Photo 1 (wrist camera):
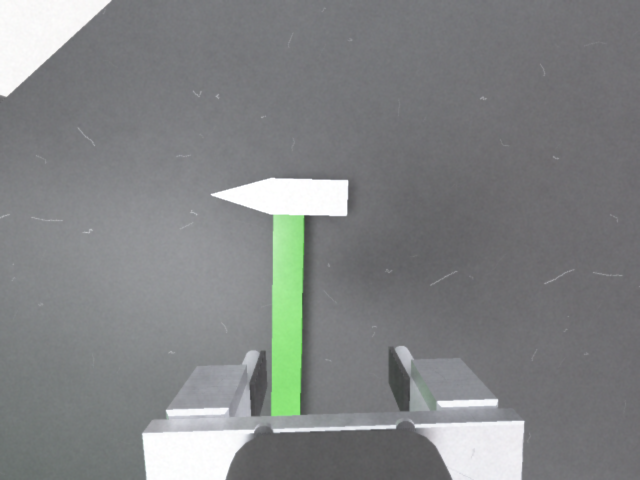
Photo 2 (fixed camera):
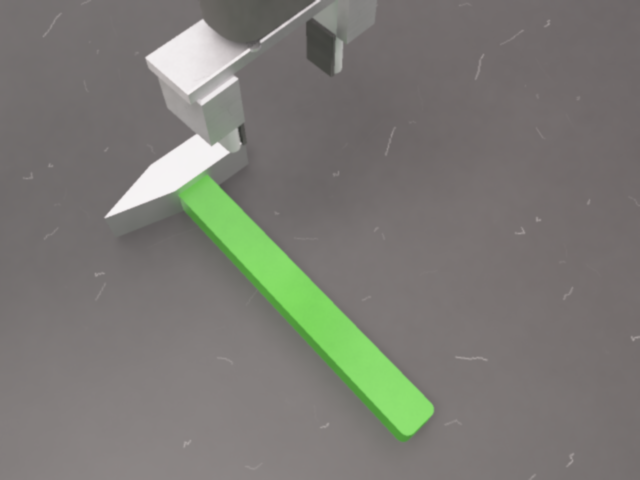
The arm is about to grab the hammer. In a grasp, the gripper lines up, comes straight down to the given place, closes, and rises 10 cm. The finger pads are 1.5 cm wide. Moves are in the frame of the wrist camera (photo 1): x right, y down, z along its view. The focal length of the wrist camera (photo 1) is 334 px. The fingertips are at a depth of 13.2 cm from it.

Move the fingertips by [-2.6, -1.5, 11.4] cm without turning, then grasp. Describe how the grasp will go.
It's held firmly, and lifts cleanly.

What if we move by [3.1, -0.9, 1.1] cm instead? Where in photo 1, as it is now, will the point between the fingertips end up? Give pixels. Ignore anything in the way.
[400, 336]

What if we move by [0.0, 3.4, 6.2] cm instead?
[325, 384]

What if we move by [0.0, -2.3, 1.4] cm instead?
[326, 301]

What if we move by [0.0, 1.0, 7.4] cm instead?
[324, 337]
